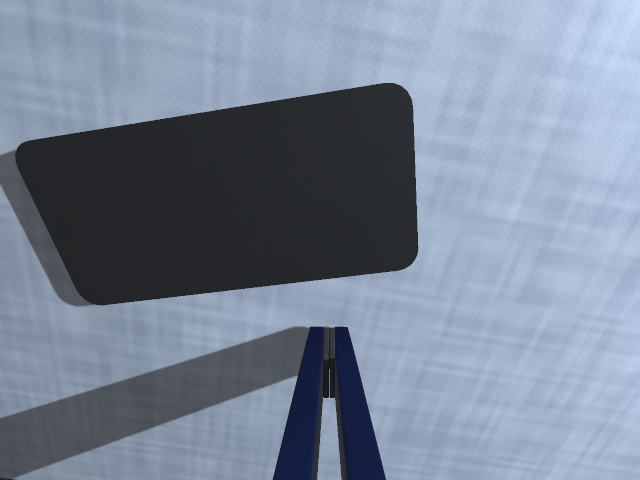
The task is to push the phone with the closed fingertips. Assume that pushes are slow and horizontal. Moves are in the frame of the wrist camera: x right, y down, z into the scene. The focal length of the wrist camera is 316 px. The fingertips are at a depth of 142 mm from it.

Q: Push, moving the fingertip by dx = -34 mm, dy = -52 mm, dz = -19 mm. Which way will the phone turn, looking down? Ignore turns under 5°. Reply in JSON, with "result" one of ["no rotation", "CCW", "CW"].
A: {"result": "no rotation"}

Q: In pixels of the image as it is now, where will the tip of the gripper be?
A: (243, 229)
